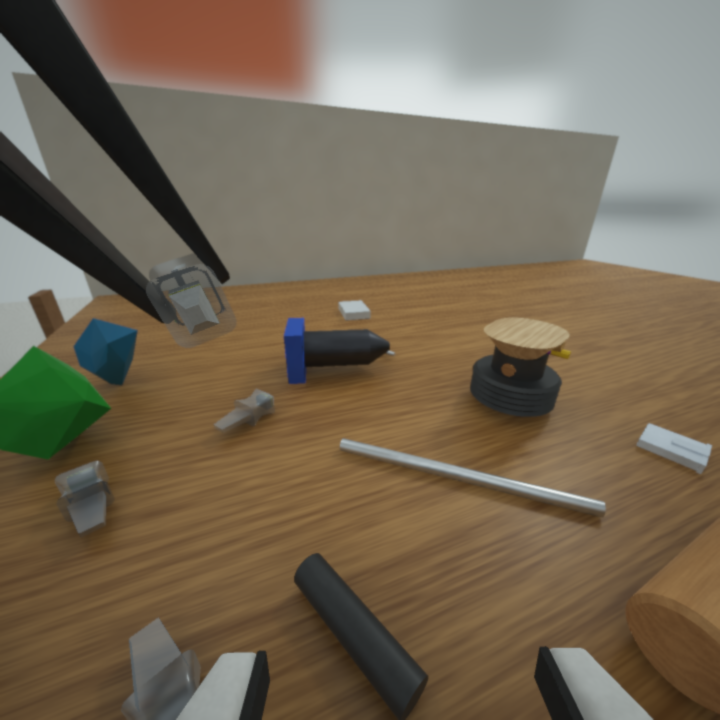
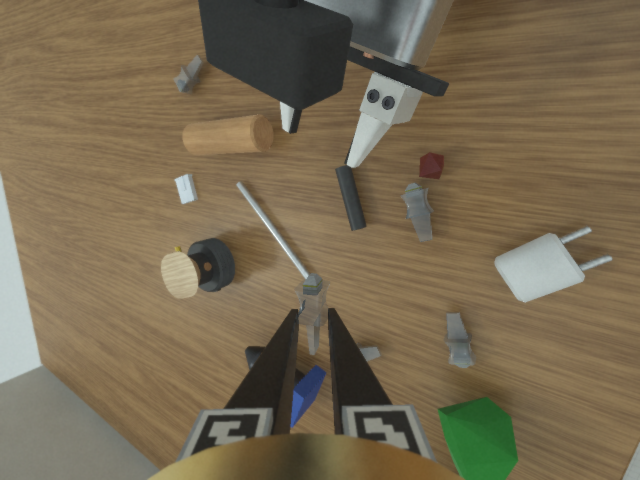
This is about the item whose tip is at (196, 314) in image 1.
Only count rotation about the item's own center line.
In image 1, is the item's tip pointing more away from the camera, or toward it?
toward
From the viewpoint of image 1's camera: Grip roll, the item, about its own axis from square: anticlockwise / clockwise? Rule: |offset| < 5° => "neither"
clockwise
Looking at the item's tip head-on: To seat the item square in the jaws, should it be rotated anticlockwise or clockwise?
anticlockwise
